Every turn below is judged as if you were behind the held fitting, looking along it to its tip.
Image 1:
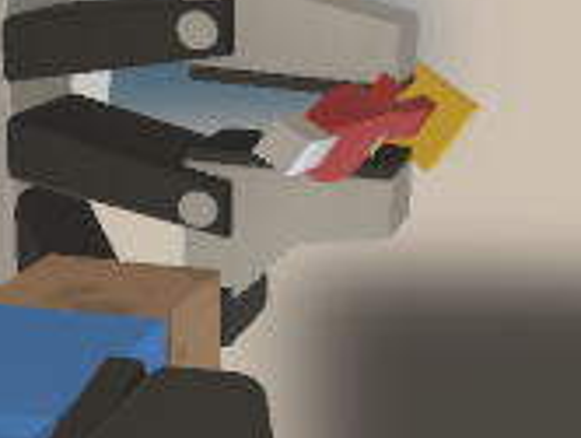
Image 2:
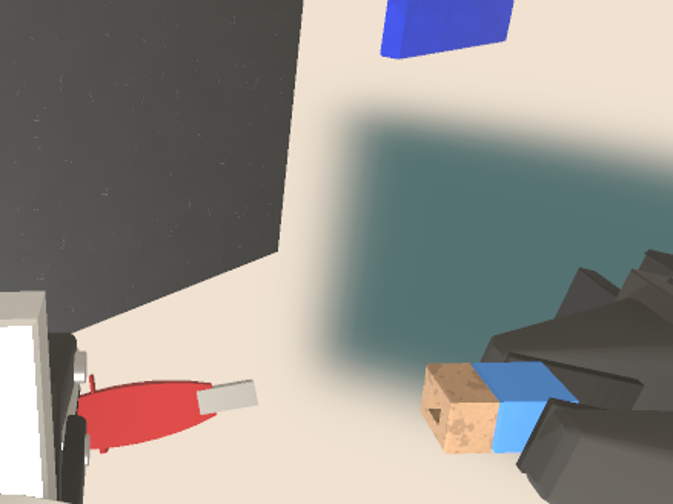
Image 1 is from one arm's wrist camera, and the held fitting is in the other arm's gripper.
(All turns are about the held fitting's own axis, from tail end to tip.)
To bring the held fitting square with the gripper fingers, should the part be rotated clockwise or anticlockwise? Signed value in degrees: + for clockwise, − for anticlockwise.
31
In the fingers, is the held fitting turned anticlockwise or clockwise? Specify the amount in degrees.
31 degrees anticlockwise
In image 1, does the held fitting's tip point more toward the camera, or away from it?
toward
